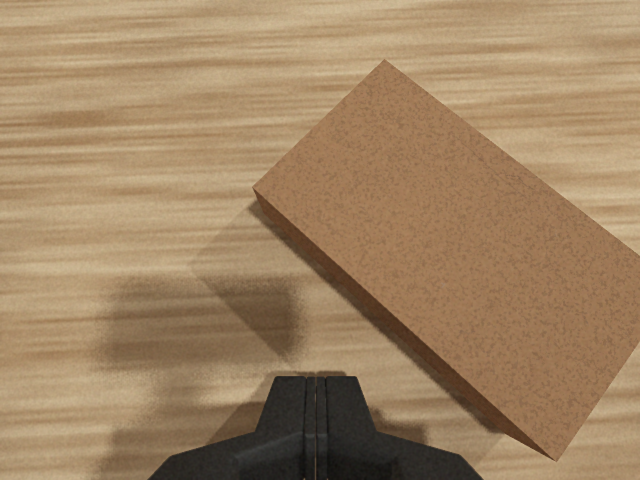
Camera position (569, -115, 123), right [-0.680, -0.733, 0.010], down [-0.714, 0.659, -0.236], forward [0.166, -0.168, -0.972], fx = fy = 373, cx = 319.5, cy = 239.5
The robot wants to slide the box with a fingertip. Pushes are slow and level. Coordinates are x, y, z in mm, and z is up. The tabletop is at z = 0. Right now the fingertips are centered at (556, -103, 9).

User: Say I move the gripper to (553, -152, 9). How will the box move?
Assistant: It slides, and turns counterclockwise by about 20° (seen from above).

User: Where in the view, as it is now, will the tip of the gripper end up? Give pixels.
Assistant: (439, 287)

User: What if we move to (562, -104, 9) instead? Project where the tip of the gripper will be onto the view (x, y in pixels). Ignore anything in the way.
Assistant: (304, 377)

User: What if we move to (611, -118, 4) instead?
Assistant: (236, 228)

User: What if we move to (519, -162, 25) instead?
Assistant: (586, 352)
